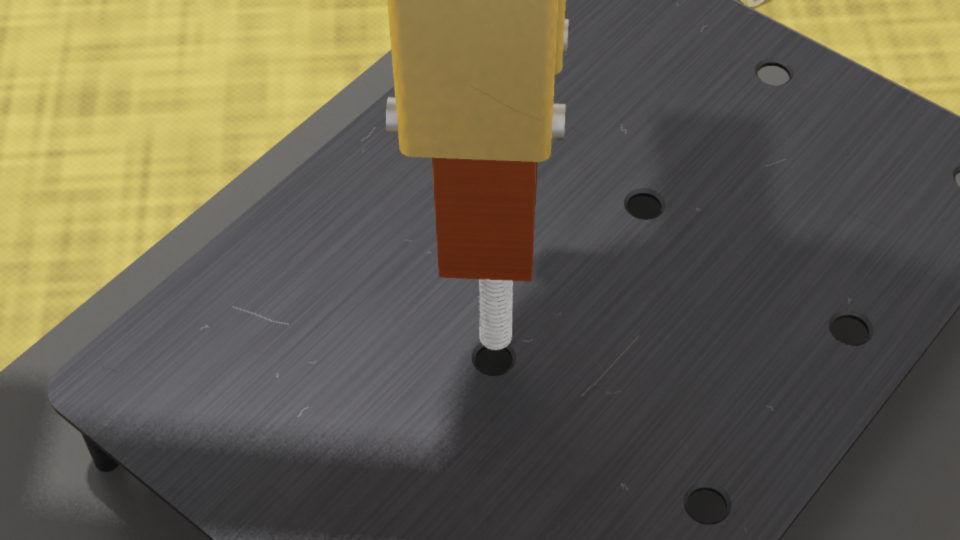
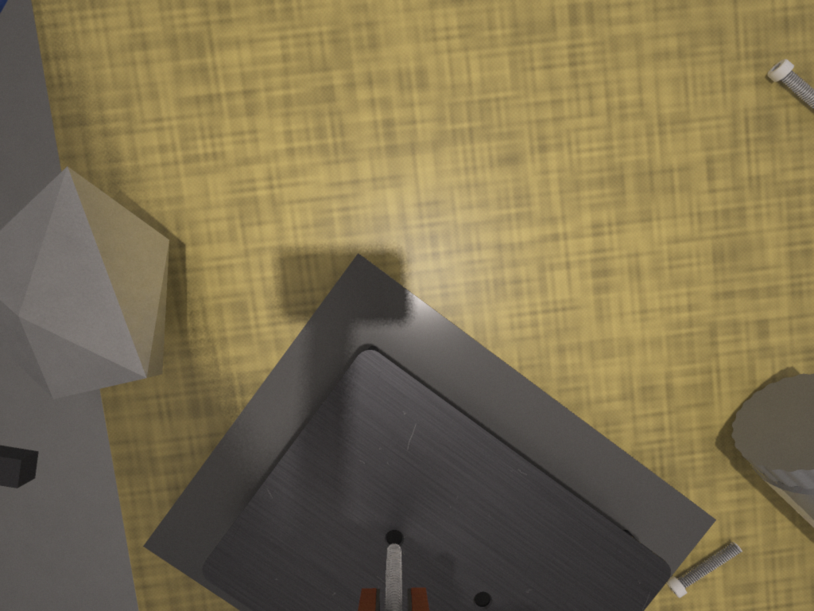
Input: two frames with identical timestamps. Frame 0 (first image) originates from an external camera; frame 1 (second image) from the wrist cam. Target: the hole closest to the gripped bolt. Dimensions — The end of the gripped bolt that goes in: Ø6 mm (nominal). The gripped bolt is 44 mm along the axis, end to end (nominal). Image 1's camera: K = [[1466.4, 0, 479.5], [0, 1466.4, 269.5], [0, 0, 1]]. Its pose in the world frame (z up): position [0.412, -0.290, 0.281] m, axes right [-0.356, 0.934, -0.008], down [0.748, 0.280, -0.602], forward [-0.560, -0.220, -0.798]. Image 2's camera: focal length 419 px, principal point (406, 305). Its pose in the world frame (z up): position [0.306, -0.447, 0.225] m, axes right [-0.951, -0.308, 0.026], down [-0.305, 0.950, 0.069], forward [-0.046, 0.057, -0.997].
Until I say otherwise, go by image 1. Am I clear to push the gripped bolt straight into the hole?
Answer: Yes. It's lined up and straight, so slide it straight in.
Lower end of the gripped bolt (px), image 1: (495, 337)
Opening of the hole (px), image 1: (493, 357)
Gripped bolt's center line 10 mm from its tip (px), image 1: (495, 304)
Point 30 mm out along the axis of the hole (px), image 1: (493, 257)
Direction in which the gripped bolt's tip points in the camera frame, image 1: [0.01, 0.60, 0.80]
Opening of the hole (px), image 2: (394, 539)
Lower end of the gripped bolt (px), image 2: (394, 550)
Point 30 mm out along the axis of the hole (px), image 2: (394, 592)
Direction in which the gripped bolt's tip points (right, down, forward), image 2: [-0.03, -0.07, 1.00]
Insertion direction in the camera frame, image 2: [-0.03, -0.07, 1.00]
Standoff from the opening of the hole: 6.7 mm
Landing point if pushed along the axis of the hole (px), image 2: (394, 539)
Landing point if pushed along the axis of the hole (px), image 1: (495, 357)
